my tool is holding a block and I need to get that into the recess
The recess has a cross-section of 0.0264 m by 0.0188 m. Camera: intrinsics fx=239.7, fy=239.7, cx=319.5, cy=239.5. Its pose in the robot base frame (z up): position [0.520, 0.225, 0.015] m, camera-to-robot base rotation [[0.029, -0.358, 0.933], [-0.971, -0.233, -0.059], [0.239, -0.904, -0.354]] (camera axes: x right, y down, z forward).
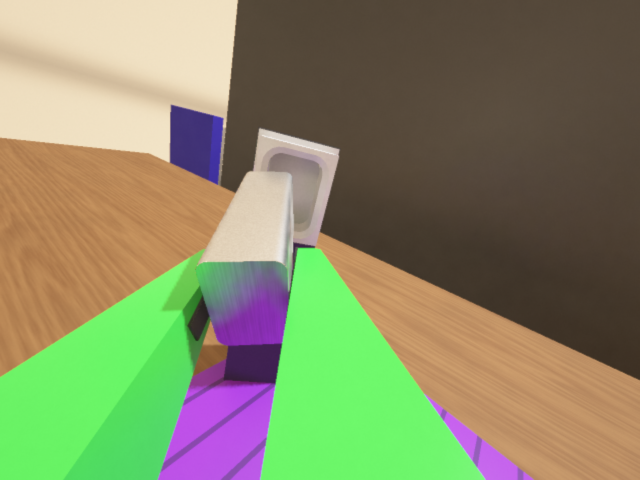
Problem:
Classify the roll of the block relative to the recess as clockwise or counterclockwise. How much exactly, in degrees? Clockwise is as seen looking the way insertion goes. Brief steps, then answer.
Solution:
Across its leading end, its midline runs from [248, 204] to [293, 204]
Matched to the recess, that would run from [248, 200] to [292, 209]
So it's rolled about 12° counterclockwise
=> counterclockwise, 12°
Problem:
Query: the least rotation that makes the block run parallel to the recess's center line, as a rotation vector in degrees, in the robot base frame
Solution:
[-2, 11, -1]
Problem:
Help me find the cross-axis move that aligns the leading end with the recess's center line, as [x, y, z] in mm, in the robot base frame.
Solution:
[0.9, -6.0, 3.2]
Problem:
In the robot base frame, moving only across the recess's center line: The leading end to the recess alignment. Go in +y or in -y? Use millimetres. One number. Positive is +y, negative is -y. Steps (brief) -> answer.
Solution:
Move right ≈ 6.6 mm, along [0.14, -0.96, 0.24]
Move down in the image ≈ -1.6 mm, along [0.04, -0.24, -0.97]
y: 6.6 × -0.96 + -1.6 × -0.24 = -6.0 mm
=> -6.0
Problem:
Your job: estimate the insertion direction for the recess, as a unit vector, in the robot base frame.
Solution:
[0.99, 0.15, 0.00]
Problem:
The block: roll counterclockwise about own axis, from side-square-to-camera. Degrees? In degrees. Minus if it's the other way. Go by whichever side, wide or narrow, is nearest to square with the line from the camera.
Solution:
14
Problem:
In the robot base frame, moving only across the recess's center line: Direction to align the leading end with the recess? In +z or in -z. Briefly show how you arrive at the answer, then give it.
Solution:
Move right ≈ 6.6 mm, along [0.14, -0.96, 0.24]
Move down in the image ≈ -1.6 mm, along [0.04, -0.24, -0.97]
z: 6.6 × 0.24 + -1.6 × -0.97 = 3.1 mm
=> +z
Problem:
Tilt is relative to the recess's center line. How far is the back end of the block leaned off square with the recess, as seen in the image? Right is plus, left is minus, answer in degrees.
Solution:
-2°
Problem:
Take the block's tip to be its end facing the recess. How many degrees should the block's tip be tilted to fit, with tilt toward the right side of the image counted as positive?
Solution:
-2°
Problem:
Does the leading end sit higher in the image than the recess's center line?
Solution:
no
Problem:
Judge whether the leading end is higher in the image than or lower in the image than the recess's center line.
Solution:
lower
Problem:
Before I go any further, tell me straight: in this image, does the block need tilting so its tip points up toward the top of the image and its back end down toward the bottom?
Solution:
No
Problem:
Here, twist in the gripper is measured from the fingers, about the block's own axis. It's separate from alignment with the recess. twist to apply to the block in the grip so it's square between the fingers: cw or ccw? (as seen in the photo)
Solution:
ccw
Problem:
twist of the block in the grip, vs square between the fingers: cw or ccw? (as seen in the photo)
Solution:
cw
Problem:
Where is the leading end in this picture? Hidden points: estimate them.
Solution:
[271, 204]
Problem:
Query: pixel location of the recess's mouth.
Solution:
[290, 196]
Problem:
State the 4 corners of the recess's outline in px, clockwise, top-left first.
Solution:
[270, 150], [326, 164], [308, 235], [257, 226]
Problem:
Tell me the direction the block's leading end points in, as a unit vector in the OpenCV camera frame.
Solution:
[-0.08, -0.56, 0.83]
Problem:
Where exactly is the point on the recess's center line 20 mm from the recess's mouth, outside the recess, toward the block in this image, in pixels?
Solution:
[291, 212]
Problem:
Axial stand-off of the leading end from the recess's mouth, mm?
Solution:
Hard to tell when looking along the axis: roughly 0 to 7 mm. A side view would settle it.
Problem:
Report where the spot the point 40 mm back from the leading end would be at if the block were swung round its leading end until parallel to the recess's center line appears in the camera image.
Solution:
[254, 261]
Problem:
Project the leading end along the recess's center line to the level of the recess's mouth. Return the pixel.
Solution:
[271, 201]
